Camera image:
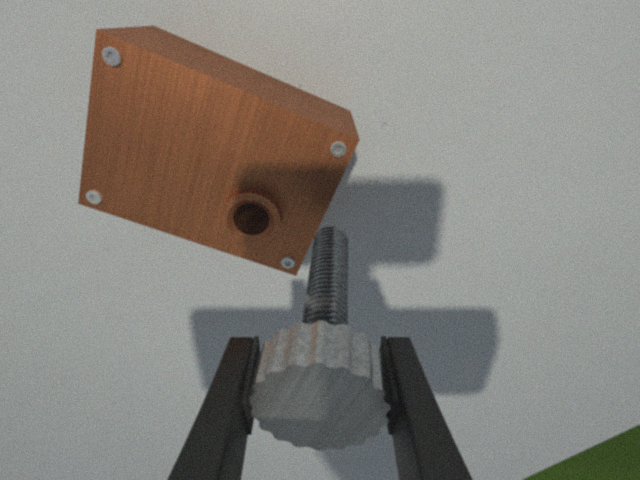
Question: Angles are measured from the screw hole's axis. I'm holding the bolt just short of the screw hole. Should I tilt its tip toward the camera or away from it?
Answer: Away from the camera.
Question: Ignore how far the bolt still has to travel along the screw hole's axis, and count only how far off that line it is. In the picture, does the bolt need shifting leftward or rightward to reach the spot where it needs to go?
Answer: It needs shifting leftward.
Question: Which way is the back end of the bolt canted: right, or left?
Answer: It's canted left.
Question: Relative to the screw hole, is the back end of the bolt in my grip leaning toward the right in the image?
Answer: No
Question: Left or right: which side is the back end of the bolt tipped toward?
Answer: Left
